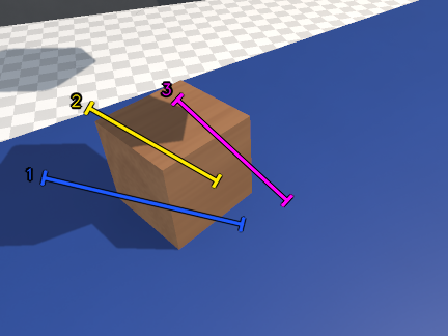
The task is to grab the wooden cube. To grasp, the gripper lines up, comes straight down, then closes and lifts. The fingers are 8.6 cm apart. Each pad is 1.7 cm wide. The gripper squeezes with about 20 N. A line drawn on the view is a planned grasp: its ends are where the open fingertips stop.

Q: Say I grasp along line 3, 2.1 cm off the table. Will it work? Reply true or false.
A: true
